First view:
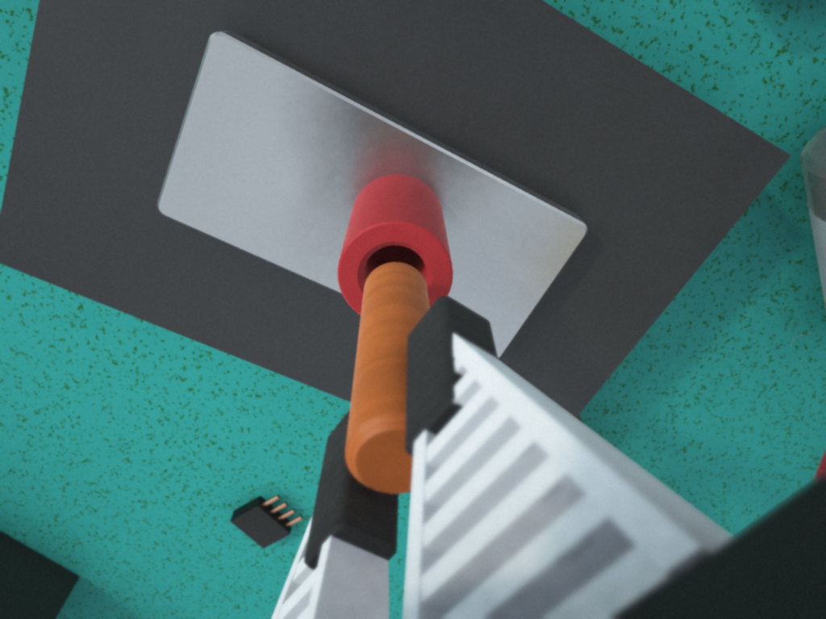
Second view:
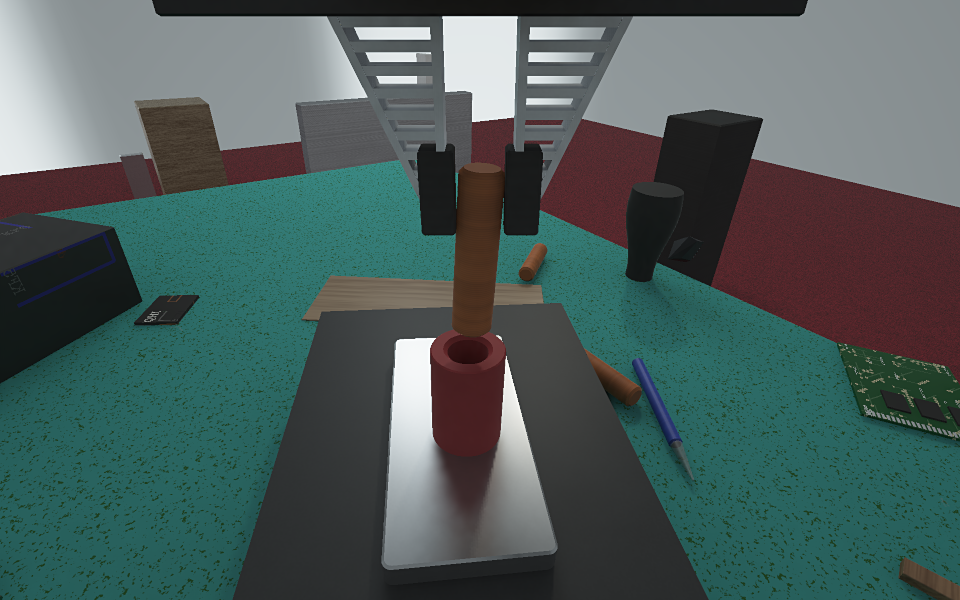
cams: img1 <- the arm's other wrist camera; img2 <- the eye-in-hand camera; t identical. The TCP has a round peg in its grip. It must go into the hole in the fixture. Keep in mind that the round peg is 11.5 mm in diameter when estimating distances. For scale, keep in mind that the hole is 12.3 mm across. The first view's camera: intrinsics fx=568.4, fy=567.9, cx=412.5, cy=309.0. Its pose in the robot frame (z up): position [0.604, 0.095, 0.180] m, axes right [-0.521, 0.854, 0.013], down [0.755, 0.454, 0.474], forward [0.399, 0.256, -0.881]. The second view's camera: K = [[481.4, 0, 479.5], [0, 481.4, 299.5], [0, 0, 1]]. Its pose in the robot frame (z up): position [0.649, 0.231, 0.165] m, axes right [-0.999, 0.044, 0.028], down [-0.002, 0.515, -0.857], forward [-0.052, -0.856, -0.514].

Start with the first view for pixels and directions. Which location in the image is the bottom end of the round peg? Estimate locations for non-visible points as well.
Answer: (395, 288)

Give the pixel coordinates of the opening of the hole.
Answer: (395, 277)

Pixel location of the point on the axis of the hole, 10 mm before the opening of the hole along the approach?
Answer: (394, 300)

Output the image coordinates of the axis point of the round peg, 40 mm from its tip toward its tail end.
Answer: (396, 426)

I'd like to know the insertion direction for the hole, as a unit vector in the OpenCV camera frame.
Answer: [-0.01, -0.47, 0.88]

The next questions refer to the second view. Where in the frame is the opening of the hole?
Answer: (468, 348)

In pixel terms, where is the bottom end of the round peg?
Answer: (471, 328)

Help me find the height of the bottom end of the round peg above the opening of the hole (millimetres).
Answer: 6.9 mm

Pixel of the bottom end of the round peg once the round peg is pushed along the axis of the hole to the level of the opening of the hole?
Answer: (470, 347)

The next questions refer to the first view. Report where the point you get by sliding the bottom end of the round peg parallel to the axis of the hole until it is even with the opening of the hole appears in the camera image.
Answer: (396, 272)

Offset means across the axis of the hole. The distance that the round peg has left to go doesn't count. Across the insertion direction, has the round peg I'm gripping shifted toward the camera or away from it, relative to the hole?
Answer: It has shifted toward the camera.

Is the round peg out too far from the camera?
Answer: No
